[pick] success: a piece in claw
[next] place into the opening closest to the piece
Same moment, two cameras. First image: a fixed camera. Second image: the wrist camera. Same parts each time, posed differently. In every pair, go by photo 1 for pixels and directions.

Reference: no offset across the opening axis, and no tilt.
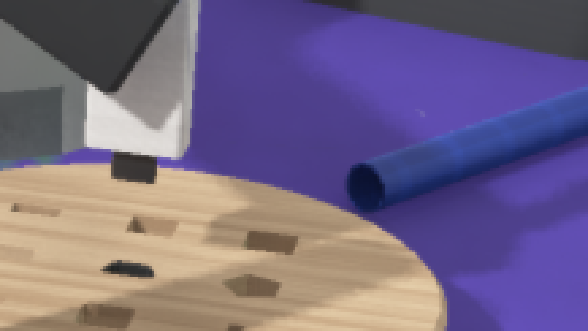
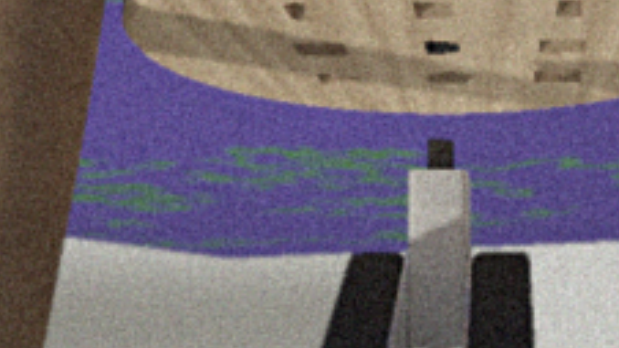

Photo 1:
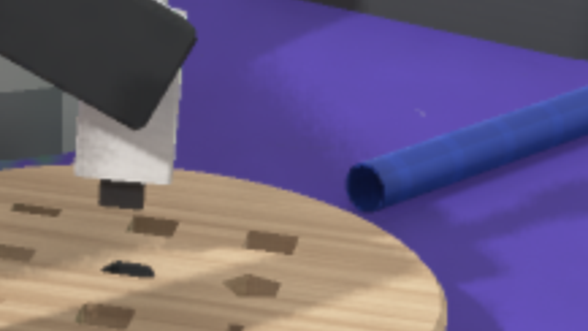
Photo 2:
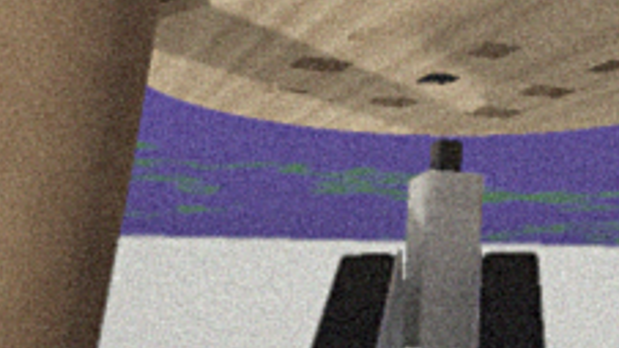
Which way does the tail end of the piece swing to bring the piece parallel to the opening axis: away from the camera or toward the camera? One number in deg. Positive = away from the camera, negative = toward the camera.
1.4
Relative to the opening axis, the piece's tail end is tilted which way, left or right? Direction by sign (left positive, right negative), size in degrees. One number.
-1.2
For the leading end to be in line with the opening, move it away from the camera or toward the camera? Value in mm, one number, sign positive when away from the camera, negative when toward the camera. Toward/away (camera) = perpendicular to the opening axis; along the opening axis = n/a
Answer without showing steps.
-1
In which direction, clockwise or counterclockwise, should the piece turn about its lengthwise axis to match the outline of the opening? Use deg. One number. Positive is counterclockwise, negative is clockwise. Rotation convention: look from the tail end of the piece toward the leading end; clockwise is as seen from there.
-10.0
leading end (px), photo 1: (121, 203)
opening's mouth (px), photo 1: (129, 269)
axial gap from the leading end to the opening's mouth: 10 mm

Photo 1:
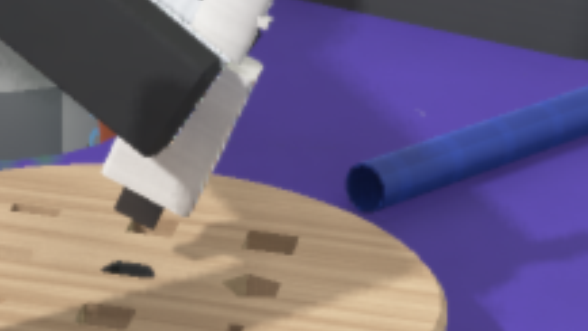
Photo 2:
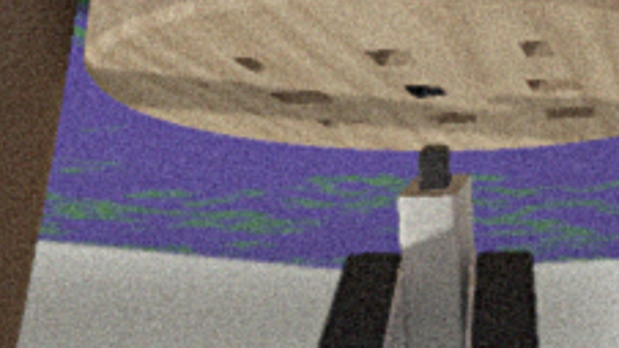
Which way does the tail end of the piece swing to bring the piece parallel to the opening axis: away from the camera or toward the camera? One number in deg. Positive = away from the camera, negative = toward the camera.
5.2
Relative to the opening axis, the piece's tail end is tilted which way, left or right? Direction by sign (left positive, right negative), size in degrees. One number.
-19.9
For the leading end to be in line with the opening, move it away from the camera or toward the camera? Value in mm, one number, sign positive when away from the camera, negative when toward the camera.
-1
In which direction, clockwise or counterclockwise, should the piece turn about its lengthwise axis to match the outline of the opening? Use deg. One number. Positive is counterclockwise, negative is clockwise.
2.4
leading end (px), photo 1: (136, 216)
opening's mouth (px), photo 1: (129, 269)
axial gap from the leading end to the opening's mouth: 8 mm

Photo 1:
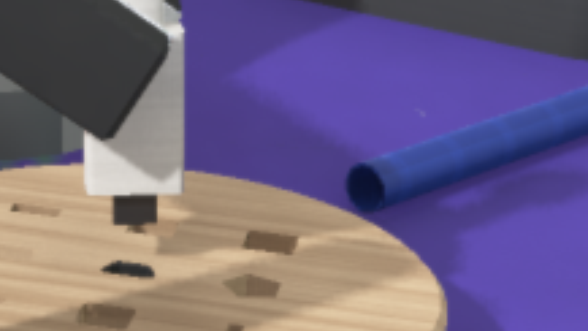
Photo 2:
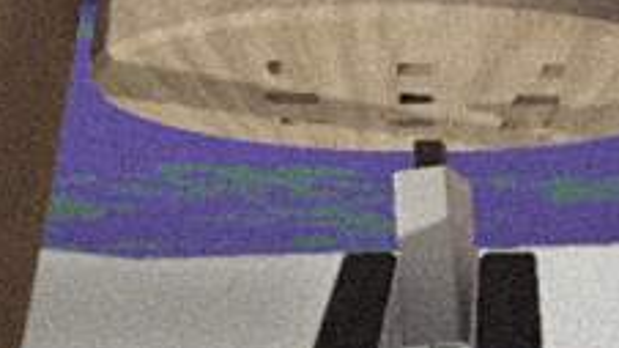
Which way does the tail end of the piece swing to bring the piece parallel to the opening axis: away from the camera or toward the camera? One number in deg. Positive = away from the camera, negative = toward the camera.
-4.9
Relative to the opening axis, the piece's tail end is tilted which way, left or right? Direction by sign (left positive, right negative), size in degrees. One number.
3.6
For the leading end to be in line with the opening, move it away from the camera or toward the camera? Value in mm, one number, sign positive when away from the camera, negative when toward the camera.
-2
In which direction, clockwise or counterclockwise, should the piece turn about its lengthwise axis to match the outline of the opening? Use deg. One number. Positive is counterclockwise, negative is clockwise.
-16.5
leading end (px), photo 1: (134, 221)
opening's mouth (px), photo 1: (129, 269)
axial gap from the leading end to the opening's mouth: 7 mm

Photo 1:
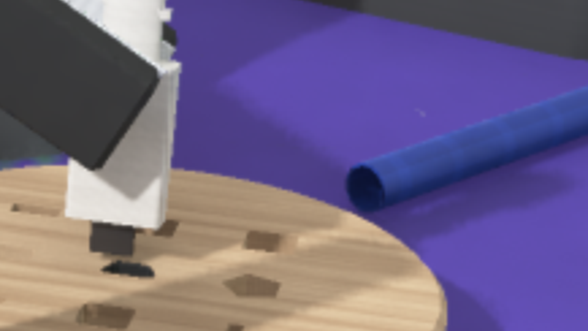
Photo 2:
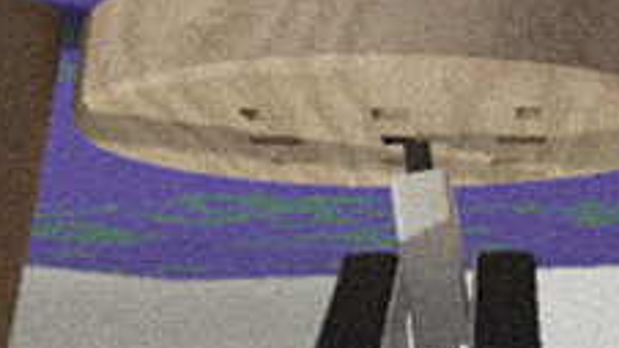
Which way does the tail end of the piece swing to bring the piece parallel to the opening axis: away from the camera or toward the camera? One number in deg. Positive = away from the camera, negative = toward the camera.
-9.0
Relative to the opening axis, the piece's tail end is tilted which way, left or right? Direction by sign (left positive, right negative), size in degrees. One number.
-1.9
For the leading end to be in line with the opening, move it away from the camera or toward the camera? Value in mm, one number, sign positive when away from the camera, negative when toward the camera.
-4
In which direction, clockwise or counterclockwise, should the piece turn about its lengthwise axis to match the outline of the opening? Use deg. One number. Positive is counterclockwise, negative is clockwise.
-2.4
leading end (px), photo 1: (112, 251)
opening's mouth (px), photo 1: (129, 269)
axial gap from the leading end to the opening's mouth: 1 mm

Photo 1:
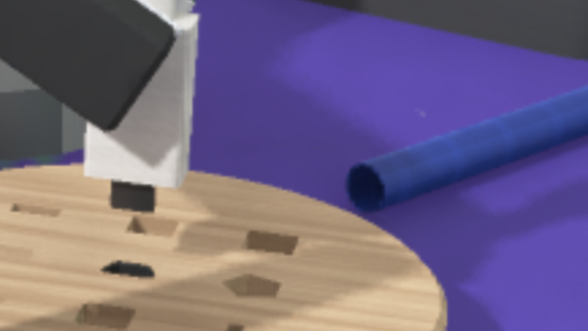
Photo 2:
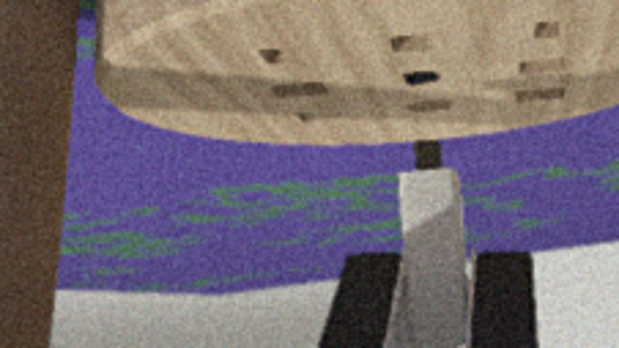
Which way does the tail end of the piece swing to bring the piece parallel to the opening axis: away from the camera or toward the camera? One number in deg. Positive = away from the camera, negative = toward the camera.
-0.1
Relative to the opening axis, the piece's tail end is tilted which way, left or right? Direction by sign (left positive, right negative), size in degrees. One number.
0.0
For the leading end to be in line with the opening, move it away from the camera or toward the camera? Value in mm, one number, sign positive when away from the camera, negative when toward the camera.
0
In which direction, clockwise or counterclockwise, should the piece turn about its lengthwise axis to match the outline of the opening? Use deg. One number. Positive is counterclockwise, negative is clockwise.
0.0
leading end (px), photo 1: (134, 206)
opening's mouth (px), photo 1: (129, 269)
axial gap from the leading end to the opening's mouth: 10 mm
